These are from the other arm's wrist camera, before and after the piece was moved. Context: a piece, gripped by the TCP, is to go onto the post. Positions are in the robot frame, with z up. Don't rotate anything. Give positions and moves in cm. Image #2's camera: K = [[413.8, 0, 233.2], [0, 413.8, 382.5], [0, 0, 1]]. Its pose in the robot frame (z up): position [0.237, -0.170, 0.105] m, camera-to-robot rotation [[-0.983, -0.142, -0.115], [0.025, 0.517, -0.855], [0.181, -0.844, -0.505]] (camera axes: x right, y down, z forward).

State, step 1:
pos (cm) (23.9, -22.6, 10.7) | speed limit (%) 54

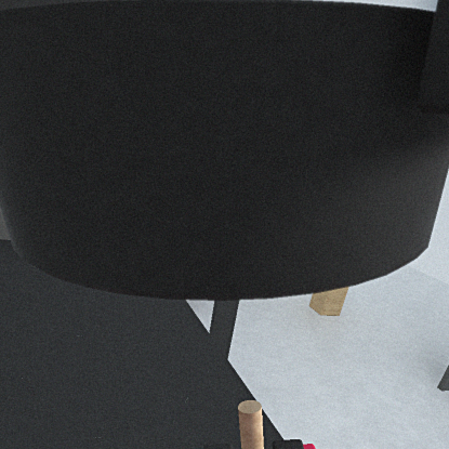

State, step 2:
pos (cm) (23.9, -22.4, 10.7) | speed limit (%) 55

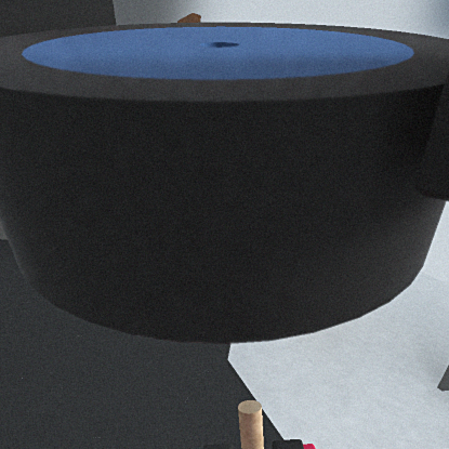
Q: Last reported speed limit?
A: 55%

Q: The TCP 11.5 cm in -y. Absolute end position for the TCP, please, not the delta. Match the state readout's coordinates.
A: (23.9, -33.9, 10.7)

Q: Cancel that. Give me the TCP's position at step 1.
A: (23.9, -22.6, 10.7)
